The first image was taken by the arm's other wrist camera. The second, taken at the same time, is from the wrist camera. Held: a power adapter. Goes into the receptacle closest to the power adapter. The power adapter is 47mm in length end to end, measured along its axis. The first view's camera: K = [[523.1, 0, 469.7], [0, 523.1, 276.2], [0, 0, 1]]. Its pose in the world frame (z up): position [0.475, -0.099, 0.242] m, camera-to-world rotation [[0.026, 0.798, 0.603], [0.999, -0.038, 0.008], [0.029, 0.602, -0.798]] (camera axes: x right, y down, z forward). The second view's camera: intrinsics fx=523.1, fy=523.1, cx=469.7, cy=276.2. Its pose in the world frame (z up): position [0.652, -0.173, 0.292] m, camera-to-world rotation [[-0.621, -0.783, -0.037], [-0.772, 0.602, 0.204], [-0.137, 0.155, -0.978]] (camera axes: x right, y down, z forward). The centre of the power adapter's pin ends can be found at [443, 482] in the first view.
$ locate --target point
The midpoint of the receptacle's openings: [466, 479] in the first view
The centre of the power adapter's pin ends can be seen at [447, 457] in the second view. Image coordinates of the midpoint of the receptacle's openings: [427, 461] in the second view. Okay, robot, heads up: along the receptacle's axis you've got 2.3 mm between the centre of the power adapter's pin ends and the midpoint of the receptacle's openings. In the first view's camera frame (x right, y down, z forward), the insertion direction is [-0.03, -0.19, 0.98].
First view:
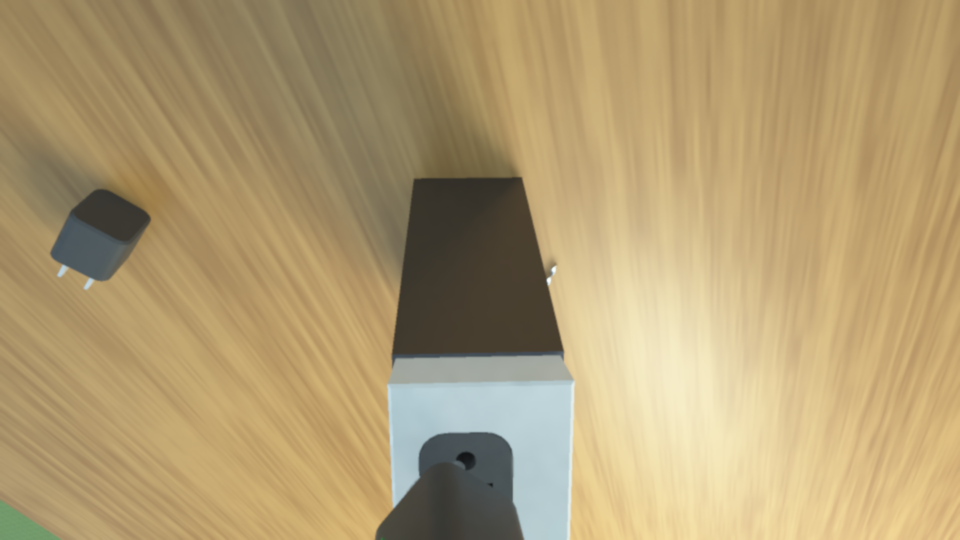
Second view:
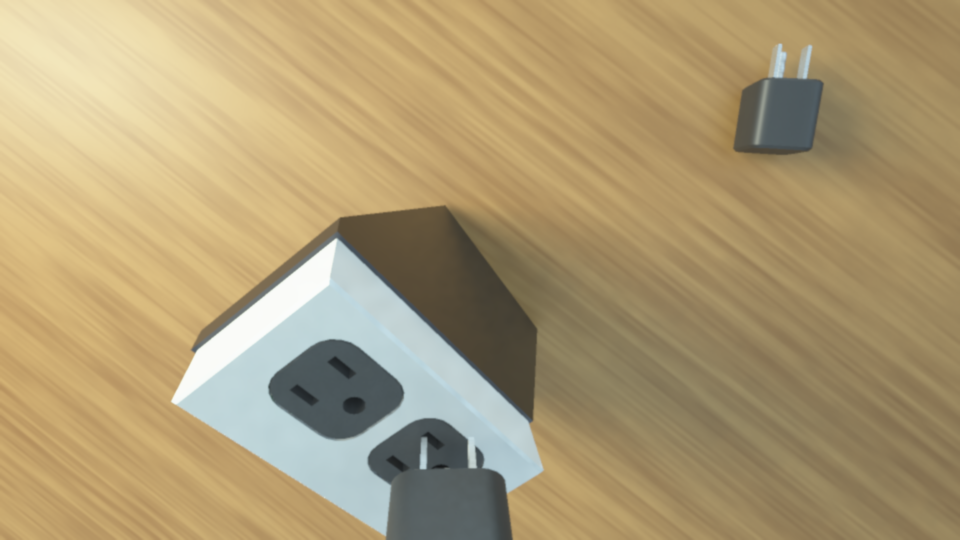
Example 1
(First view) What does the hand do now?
Swing the power adapter's tail end 4° left and 3° to the near side, pivoting on its tip. Turn it 39° counterclockwise, as seen from its tail end. Move the power adapter 7 mm right and 1 mm to the far side. Then slide it straight in.
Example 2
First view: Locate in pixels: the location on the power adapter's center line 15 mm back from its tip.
[446, 519]
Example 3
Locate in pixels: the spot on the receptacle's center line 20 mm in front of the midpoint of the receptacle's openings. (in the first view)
[467, 525]
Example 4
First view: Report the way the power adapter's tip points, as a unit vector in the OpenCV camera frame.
[-0.09, -0.25, 0.96]
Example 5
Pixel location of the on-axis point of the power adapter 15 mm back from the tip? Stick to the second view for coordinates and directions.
[448, 504]
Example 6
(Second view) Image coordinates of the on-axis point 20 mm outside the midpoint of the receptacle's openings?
[432, 524]
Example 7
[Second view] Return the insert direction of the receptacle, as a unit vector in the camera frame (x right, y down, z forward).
[-0.14, -0.49, 0.86]
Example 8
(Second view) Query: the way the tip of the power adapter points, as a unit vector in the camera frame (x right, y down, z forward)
[-0.05, -0.48, 0.87]
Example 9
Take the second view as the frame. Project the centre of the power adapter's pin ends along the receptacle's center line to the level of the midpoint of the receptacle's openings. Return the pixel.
[446, 451]
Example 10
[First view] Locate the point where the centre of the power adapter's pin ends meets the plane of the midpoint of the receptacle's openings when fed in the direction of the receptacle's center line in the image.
[443, 477]
